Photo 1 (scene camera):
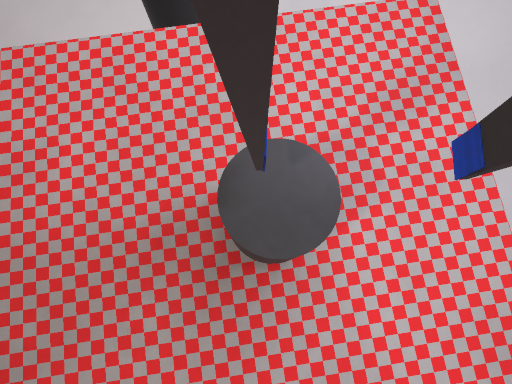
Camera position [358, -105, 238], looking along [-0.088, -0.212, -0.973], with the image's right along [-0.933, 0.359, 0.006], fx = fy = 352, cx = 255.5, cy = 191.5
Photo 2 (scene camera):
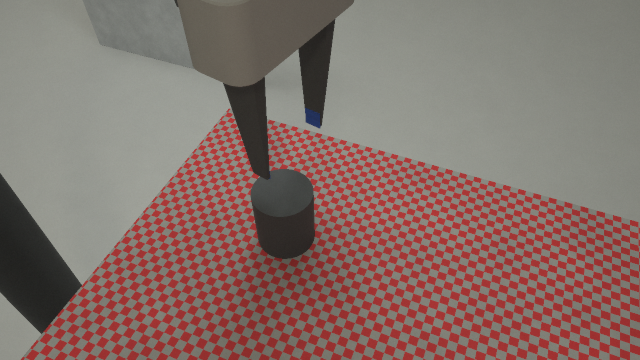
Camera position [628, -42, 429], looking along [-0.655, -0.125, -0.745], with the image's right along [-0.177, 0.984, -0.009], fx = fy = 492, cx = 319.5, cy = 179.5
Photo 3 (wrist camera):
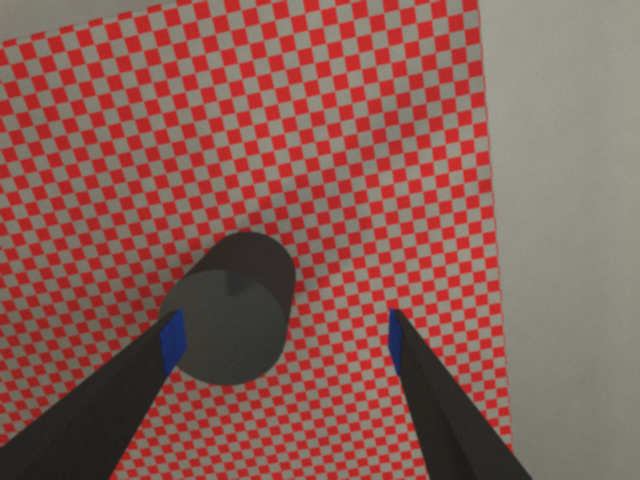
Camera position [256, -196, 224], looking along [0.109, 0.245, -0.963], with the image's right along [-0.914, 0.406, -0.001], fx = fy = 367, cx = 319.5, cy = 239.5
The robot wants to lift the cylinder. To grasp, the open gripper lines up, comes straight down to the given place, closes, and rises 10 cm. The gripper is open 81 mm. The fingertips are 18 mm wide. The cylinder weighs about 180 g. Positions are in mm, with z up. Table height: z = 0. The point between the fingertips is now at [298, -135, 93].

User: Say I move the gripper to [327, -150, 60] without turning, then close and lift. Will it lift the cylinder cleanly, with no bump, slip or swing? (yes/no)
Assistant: yes
